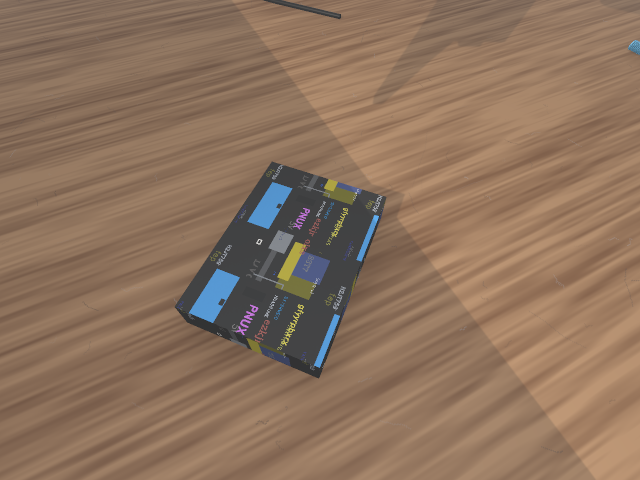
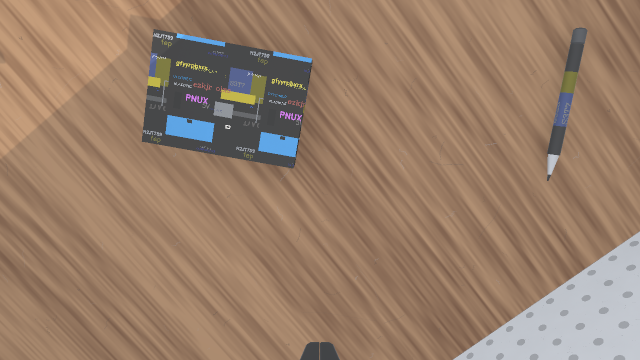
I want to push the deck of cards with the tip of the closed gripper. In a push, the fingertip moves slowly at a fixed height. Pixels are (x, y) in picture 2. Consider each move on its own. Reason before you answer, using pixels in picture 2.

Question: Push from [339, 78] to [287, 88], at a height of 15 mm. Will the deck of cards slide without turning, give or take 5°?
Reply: Center of mass: [228, 101]
Looking along the push, its line passes 1 mm right of the center of mass.
That leaves almost no lever to turn it.
Answer: Yes.

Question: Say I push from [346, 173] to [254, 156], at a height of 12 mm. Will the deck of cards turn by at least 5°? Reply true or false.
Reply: Center of mass: [228, 101]
Looking along the push, its line passes 32 mm left of the center of mass.
Pushing on the left turns it clockwise.
Answer: true

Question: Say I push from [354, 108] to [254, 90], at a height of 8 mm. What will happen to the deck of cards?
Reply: Center of mass: [228, 101]
Looking along the push, its line passes 9 mm right of the center of mass.
Pushing on the right turns it counterclockwise.
Answer: It slides, and turns counterclockwise by about 10° (seen from above).

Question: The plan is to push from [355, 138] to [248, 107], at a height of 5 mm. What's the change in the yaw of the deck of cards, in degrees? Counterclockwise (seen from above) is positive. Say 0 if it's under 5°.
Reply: Center of mass: [228, 101]
Looking along the push, its line passes 1 mm left of the center of mass.
That leaves almost no lever to turn it.
Answer: 0

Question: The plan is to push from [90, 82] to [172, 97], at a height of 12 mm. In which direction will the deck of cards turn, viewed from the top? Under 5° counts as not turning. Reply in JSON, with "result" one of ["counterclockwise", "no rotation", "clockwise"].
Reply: Center of mass: [228, 101]
Looking along the push, its line passes 4 mm right of the center of mass.
That leaves almost no lever to turn it.
Answer: {"result": "no rotation"}
